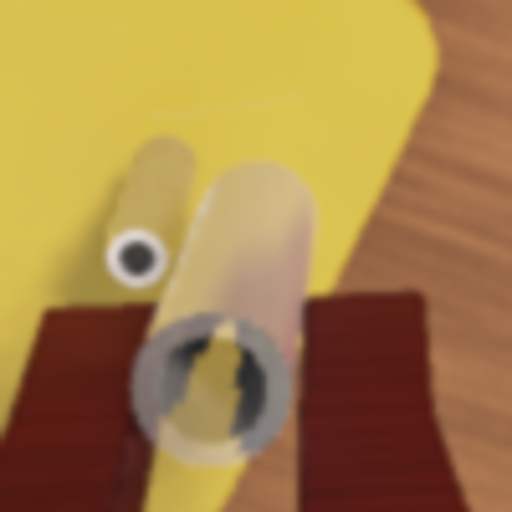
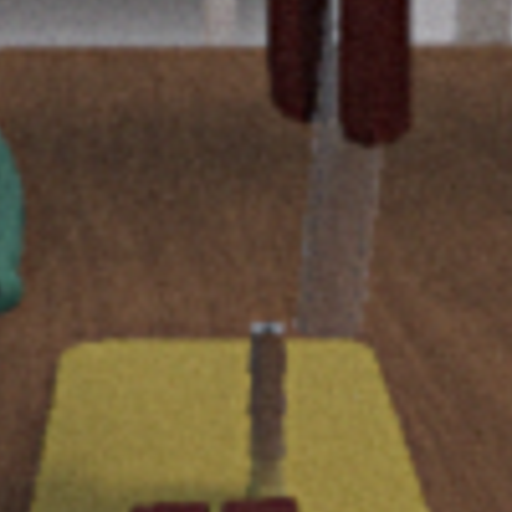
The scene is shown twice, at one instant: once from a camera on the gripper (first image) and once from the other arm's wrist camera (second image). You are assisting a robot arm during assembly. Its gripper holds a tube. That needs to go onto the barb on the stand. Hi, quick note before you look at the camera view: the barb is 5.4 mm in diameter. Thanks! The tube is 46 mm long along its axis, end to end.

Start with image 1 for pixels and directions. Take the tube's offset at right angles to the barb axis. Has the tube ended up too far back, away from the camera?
No

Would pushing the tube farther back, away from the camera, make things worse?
No

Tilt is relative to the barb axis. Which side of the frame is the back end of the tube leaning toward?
Left

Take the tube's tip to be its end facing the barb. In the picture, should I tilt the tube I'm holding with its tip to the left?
Yes

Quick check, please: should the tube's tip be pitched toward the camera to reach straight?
Yes

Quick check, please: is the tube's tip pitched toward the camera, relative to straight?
No

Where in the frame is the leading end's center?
(259, 217)

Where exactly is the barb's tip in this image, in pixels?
(137, 258)

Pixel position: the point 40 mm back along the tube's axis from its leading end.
(219, 362)

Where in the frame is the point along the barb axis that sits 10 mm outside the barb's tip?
(123, 303)

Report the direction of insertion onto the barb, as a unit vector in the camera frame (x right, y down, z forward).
[-0.01, -0.27, 0.96]

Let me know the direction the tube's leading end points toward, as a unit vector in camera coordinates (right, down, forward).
[0.00, -0.17, 0.98]

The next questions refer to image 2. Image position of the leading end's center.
(327, 331)

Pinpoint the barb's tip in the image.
(267, 328)

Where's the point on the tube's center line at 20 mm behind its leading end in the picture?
(344, 174)

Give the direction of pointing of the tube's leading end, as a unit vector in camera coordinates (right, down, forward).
[-0.10, 0.94, 0.34]

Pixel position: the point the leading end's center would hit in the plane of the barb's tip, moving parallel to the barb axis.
(327, 345)

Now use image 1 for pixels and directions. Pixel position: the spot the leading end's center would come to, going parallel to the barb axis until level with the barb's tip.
(260, 209)
